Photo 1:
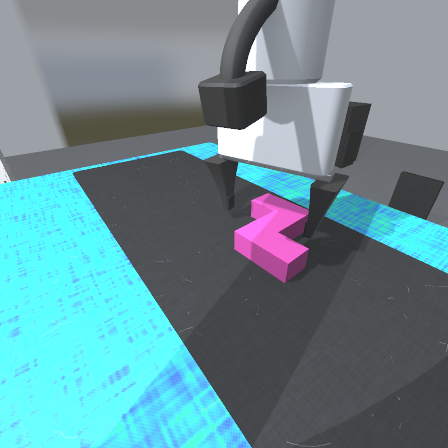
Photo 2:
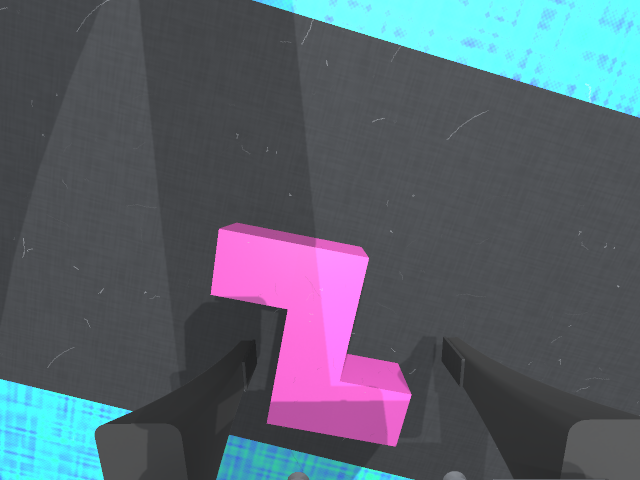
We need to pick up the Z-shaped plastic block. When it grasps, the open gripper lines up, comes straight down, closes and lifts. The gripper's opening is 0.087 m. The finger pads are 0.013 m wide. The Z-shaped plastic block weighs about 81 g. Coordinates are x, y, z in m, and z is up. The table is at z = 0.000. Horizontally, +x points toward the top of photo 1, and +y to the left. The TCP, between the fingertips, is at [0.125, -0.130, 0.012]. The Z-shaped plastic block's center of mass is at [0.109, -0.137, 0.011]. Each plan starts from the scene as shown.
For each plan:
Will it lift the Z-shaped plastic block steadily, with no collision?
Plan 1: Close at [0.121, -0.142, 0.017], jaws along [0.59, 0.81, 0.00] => Yes.
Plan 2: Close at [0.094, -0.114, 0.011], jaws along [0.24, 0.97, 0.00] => Yes.
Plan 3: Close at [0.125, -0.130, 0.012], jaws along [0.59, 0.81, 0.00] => Yes.
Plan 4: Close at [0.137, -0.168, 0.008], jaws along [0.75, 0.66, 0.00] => No.
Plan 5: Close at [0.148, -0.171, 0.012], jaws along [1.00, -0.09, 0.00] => No.
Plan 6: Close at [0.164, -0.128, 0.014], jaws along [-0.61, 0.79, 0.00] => Yes.
